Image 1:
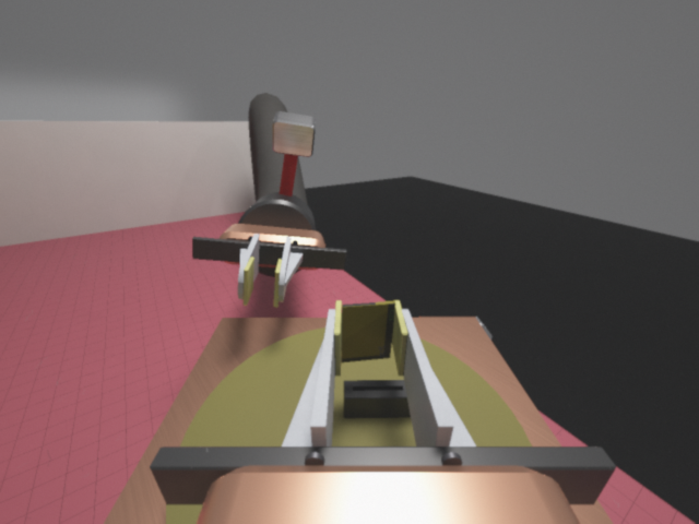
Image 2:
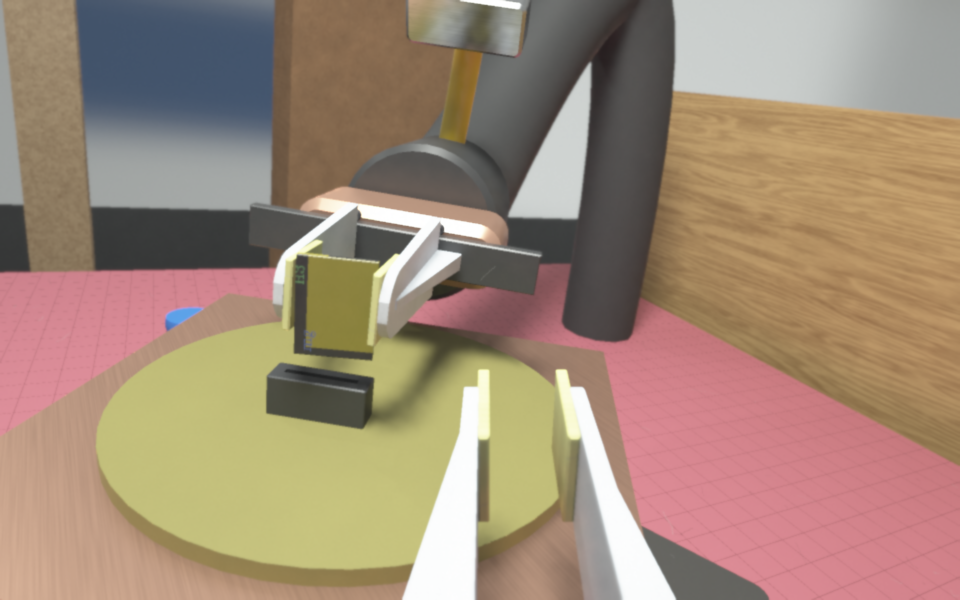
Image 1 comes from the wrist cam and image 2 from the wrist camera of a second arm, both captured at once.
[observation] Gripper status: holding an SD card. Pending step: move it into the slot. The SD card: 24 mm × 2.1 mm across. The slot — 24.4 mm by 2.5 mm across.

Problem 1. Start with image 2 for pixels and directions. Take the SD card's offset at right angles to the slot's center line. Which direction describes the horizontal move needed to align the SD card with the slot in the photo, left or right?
Left

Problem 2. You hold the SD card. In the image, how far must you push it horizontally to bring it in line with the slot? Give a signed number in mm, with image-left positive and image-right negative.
+3.4 mm

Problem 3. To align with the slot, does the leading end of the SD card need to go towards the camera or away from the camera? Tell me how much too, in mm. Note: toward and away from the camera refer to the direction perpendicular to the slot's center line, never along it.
8.7 mm away

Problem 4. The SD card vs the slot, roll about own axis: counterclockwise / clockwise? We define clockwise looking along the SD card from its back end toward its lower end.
Counterclockwise

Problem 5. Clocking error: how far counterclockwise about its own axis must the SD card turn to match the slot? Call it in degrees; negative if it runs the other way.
-8

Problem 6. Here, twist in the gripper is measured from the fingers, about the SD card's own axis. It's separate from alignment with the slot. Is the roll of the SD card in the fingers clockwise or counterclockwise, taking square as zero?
Counterclockwise
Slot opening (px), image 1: x=377, y=388
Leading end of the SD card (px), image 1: x=365, y=359
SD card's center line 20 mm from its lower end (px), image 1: x=367, y=325
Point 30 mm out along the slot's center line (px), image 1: x=381, y=338
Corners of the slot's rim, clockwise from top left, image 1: x=352, y=386, x=402, y=386, x=403, y=390, x=352, y=390
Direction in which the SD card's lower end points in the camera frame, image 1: [-0.03, 0.90, 0.43]
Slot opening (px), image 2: x=321, y=376
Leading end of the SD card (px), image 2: x=333, y=356
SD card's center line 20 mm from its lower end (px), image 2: x=336, y=295
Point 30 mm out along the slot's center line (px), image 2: x=325, y=289
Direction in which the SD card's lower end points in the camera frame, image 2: [-0.12, 0.94, 0.31]
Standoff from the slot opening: 11.4 mm
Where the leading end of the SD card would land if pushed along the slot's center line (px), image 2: x=331, y=389
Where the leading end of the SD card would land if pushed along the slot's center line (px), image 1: x=364, y=376
